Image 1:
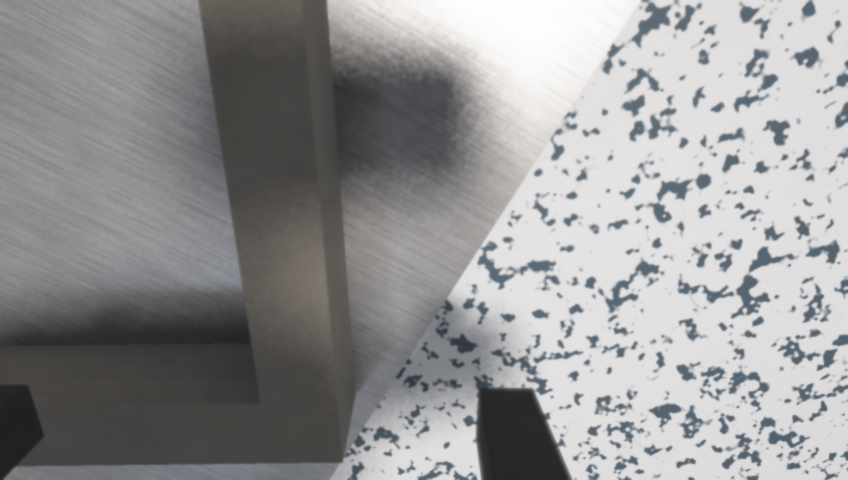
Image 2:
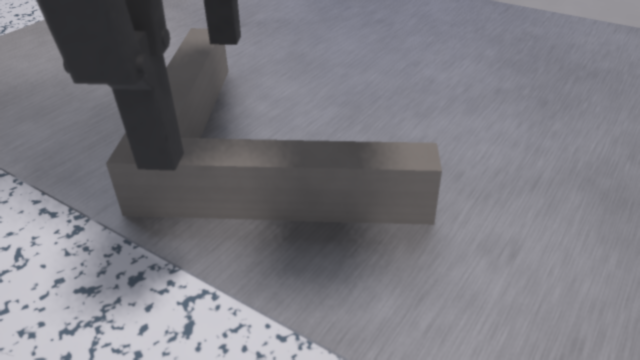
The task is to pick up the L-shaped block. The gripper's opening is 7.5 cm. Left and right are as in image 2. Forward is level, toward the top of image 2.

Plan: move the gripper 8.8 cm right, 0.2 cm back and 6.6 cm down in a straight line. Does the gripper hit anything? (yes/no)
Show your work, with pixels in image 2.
Path of the gripper's tip: (198, 89) to (433, 230)
Height above the table: 5.2 cm to -1.4 cm
After 8.8 cm, a finger hits the table at (411, 296).
Answer: yes
